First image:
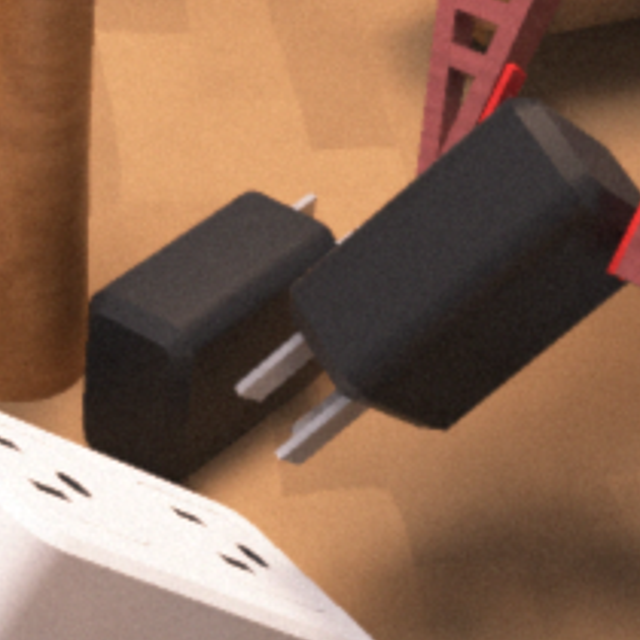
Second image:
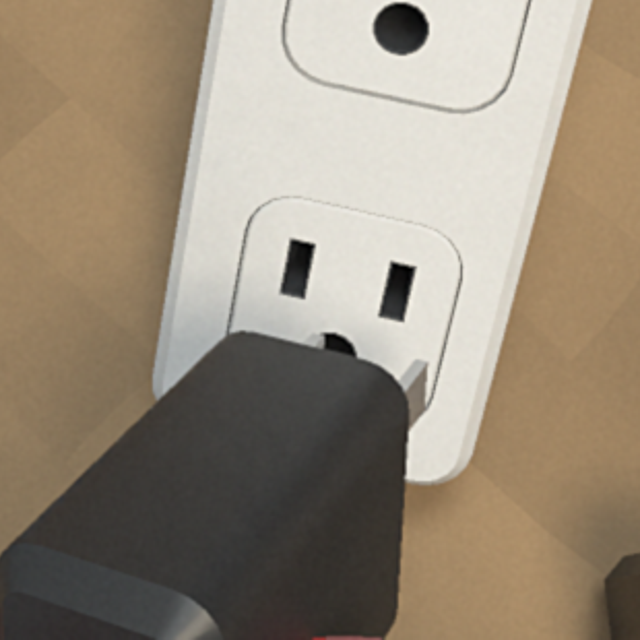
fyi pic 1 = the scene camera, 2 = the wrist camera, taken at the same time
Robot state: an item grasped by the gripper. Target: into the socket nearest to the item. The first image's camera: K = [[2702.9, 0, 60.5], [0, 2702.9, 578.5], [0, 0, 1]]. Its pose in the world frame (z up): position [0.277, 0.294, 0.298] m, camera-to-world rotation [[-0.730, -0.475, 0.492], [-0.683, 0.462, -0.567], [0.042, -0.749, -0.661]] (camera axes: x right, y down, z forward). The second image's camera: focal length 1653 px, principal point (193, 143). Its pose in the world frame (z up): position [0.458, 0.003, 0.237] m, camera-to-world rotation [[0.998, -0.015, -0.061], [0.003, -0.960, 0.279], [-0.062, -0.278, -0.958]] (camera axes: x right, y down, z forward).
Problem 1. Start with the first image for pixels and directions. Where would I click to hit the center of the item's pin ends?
(281, 433)
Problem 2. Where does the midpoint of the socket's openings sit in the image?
(231, 547)
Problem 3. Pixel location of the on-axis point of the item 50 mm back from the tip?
(535, 221)
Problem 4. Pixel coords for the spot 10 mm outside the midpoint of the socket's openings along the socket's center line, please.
(269, 495)
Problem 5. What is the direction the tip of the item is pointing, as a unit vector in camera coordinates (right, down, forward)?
[-0.71, 0.60, 0.37]
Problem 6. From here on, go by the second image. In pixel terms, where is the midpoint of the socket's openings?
(339, 315)
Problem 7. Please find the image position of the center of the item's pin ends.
(367, 408)
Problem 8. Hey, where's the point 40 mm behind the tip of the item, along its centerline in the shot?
(212, 603)
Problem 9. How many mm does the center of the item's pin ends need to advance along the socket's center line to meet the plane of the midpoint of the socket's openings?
18 mm
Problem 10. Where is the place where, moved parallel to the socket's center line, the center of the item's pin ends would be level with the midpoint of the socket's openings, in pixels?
(382, 332)
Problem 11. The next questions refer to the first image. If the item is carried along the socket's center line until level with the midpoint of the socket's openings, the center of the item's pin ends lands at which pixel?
(213, 527)
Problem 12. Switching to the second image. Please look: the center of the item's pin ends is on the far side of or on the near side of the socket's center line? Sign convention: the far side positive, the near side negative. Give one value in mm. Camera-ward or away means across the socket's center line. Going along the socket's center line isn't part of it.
1
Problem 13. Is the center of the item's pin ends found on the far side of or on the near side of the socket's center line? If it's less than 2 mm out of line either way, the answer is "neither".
neither
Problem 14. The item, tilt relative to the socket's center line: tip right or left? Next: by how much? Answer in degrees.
right, 16°
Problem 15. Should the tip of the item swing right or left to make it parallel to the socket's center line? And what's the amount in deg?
left, 16°
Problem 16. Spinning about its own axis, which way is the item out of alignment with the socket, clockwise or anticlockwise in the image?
It's out anticlockwise.
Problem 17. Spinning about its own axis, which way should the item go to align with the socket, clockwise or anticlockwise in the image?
It should go clockwise.
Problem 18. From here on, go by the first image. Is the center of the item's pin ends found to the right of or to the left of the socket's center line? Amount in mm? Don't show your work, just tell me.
left, 4 mm
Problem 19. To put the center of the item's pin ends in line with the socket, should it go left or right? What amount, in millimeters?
right, 4 mm
